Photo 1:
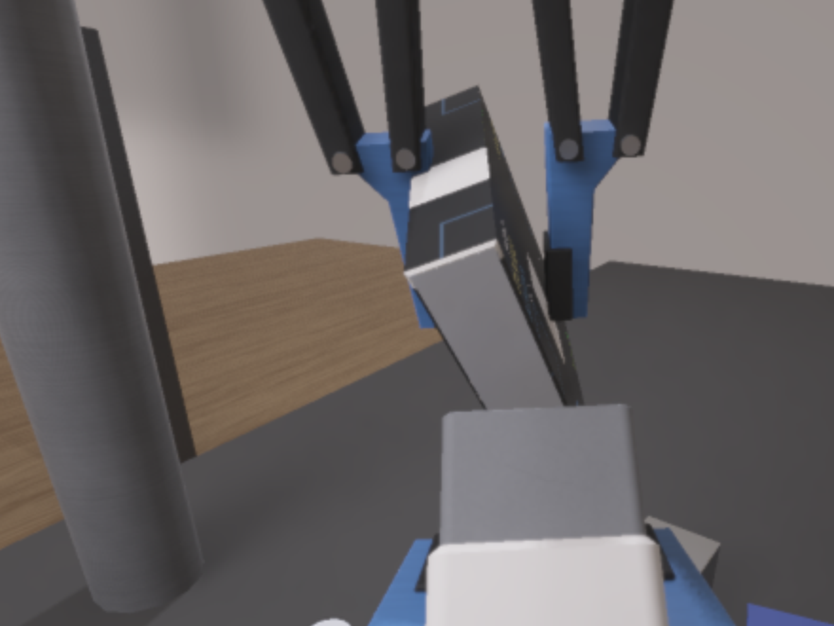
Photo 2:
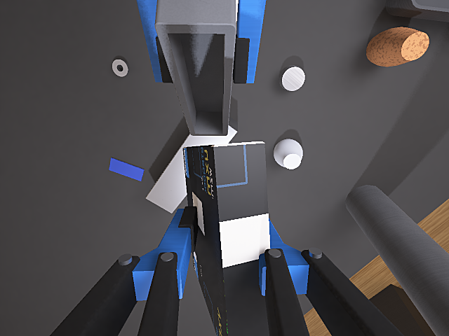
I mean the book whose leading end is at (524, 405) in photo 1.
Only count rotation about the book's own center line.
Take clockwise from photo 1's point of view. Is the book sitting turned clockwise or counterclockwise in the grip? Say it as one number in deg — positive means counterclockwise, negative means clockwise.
16.0
